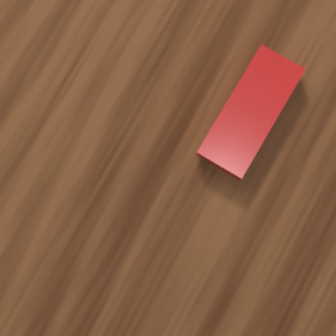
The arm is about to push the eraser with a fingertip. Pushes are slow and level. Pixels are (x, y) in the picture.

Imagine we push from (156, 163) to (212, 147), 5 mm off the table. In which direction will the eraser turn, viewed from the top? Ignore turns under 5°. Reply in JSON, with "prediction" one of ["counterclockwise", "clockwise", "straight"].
{"prediction": "counterclockwise"}

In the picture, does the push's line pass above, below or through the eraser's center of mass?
Below it

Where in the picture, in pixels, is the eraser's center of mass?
(250, 112)

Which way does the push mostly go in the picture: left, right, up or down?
right
